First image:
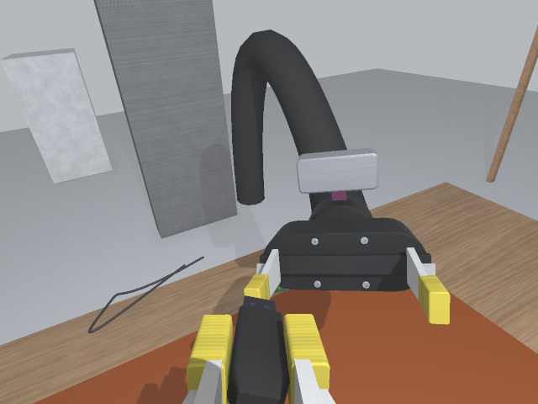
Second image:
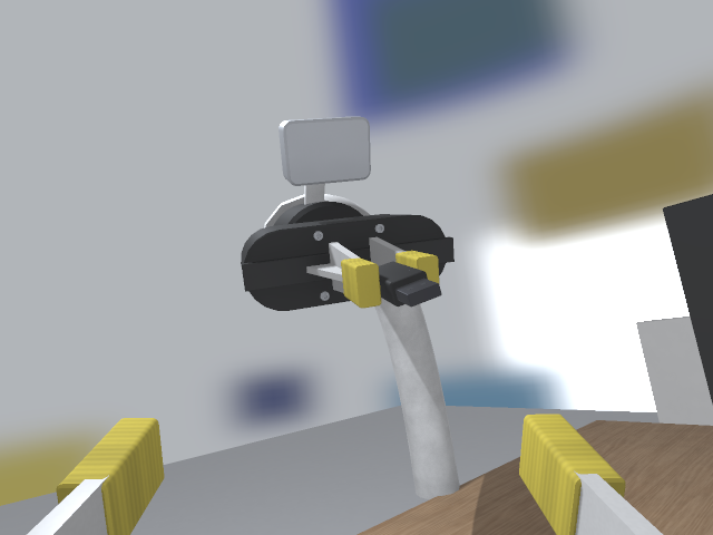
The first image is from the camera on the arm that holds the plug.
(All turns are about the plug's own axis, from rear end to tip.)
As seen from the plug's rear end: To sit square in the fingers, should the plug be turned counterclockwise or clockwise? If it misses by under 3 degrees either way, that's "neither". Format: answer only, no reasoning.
counterclockwise
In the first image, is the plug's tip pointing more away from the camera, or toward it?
away
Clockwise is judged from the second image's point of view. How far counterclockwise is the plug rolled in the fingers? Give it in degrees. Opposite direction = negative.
12
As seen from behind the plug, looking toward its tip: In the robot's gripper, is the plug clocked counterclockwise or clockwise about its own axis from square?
clockwise
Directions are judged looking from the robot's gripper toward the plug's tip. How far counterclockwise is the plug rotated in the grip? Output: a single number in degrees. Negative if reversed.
-12
